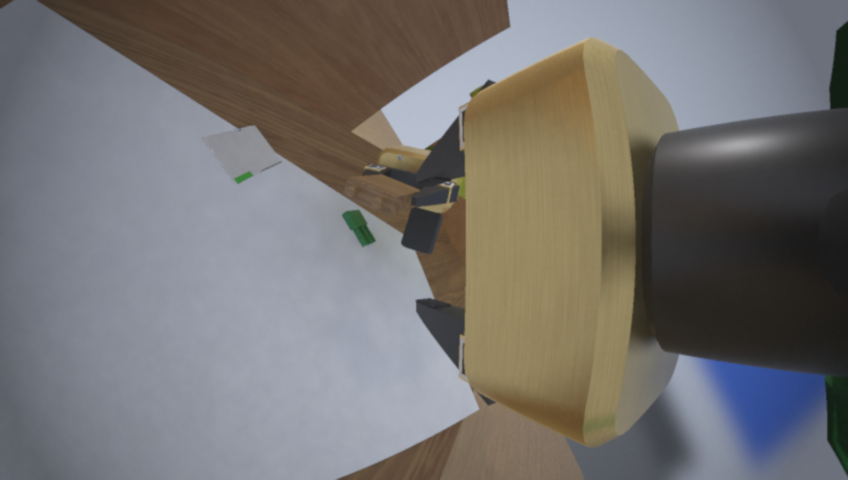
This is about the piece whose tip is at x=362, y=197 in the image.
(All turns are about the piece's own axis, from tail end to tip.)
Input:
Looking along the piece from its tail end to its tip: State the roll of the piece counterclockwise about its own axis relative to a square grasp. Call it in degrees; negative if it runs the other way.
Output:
8
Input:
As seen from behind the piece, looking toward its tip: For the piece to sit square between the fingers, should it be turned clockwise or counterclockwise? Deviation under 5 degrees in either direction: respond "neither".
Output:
clockwise
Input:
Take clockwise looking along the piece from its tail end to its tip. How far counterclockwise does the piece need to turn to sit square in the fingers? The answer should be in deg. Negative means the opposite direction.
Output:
-8
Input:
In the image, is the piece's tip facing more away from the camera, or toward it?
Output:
toward
